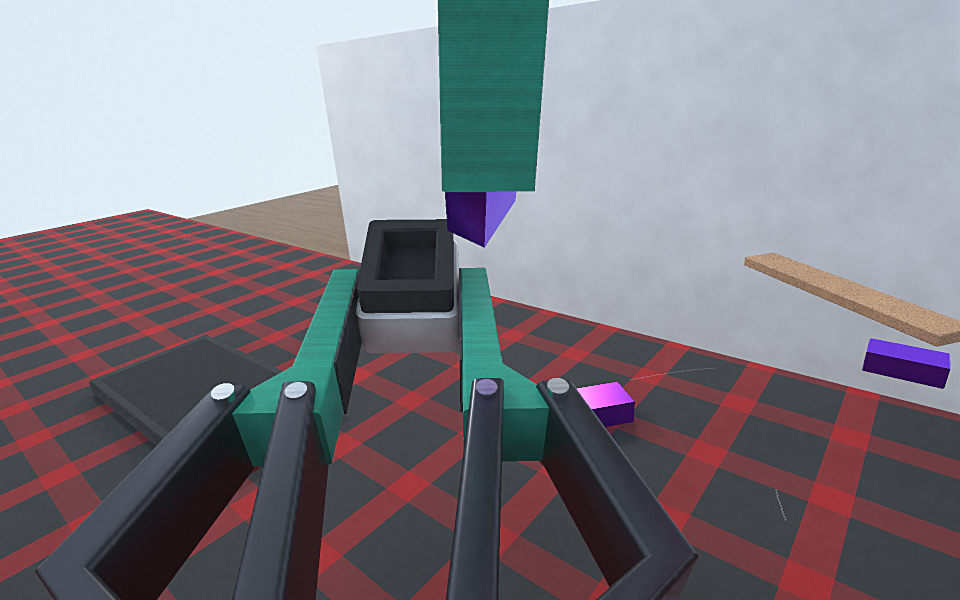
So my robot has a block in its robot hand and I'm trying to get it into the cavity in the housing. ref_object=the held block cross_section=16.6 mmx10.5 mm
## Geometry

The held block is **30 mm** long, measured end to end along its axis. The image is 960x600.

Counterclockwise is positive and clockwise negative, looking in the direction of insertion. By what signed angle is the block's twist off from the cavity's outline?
-30°
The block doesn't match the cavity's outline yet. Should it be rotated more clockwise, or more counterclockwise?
It should be rotated more counterclockwise.
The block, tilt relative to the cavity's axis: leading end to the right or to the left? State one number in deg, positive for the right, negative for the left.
1
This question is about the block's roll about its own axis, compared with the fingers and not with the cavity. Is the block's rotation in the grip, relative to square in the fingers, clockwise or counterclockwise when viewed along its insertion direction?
Clockwise
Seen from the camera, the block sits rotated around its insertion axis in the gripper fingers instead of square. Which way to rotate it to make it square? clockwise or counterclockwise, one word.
counterclockwise
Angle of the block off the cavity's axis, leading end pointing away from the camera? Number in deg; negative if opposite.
17
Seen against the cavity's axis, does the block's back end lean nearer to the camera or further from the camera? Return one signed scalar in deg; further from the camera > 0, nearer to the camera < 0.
-17
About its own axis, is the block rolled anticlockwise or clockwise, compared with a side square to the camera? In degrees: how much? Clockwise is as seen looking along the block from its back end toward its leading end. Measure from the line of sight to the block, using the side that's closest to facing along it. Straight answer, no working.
27 degrees clockwise
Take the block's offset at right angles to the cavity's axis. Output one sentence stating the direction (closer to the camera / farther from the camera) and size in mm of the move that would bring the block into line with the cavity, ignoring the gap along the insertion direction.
Move it 7.0 mm farther from the camera.
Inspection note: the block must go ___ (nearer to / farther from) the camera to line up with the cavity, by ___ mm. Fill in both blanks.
Farther from, 7.0 mm
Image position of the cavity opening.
(408, 252)
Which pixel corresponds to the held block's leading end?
(481, 216)
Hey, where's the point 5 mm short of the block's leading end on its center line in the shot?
(482, 204)
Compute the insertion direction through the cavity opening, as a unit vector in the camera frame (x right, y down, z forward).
[-0.01, 0.72, 0.69]
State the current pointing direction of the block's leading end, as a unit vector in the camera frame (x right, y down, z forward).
[0.00, 0.48, 0.88]
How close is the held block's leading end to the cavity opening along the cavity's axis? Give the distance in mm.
16.4 mm
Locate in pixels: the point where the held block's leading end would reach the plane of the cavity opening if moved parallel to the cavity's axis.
(480, 265)
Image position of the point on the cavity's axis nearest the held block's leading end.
(403, 203)
